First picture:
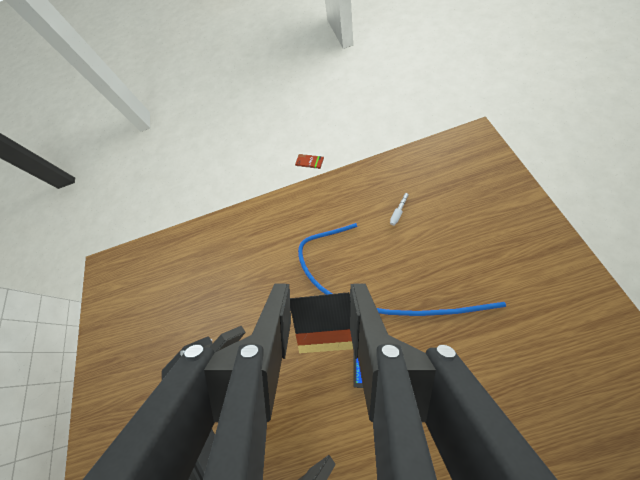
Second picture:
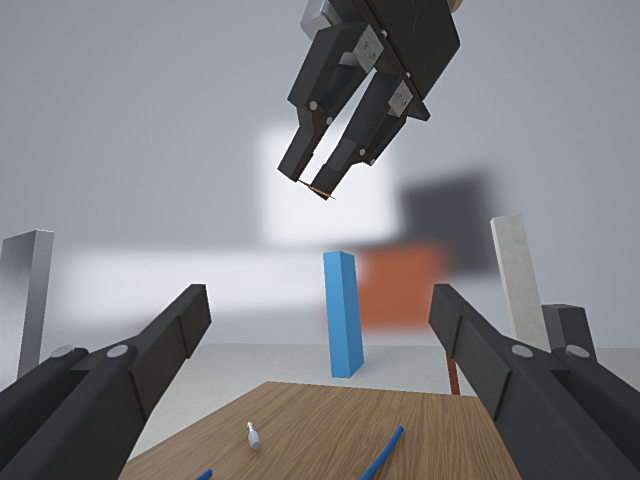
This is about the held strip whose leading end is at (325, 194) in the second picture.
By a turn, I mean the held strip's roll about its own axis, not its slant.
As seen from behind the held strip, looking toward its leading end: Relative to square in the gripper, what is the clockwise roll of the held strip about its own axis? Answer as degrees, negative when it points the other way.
5
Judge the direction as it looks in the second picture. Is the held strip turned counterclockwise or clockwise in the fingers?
counterclockwise
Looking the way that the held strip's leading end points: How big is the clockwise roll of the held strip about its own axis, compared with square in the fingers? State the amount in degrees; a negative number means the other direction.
5
